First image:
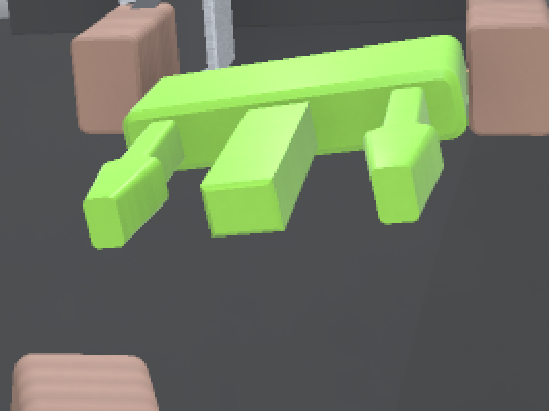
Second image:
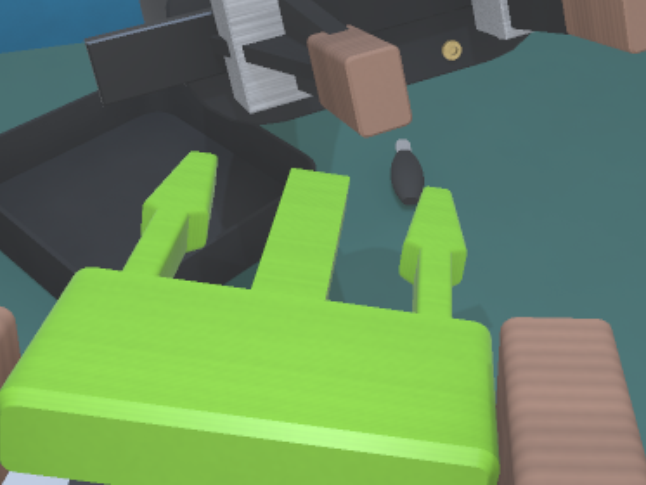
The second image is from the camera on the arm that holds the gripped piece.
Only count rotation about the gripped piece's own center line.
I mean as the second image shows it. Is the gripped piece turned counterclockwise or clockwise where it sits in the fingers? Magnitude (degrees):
8 deg clockwise
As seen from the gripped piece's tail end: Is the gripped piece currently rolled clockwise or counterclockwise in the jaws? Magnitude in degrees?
8 deg clockwise
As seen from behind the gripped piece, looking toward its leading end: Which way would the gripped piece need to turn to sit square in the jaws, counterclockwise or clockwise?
counterclockwise
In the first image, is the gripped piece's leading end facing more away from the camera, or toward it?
toward
